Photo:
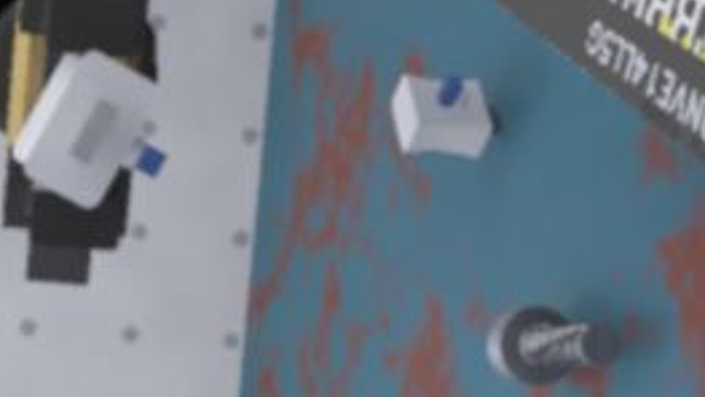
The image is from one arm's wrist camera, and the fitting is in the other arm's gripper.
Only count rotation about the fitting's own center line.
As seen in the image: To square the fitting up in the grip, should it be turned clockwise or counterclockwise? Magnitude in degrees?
counterclockwise, 24°

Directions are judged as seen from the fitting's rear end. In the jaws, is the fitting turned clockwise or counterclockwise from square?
counterclockwise

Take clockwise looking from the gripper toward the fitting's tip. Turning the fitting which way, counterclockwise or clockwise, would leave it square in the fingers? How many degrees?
clockwise, 24°

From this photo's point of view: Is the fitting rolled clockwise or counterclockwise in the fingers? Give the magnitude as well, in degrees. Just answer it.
clockwise, 24°
